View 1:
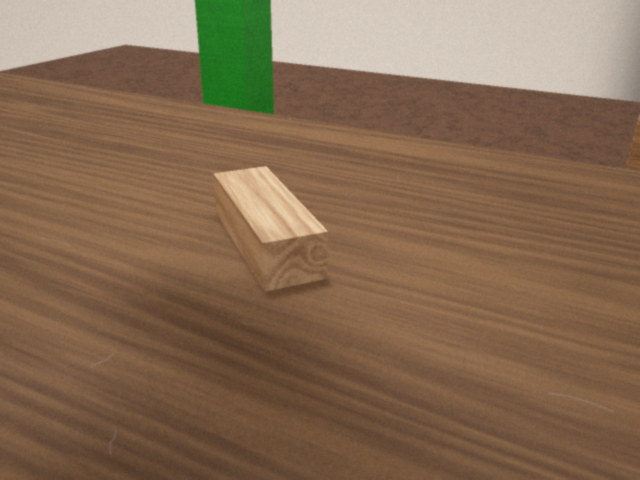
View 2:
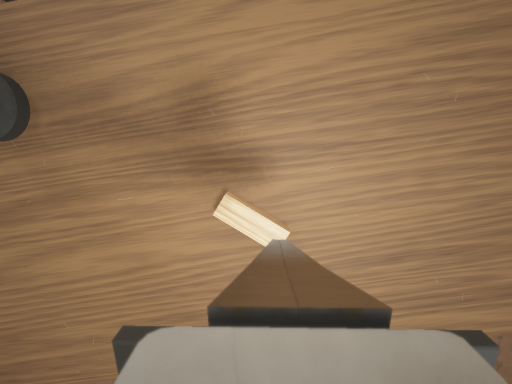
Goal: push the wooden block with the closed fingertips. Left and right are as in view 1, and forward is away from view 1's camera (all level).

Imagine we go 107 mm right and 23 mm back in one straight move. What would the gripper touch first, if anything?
Nothing
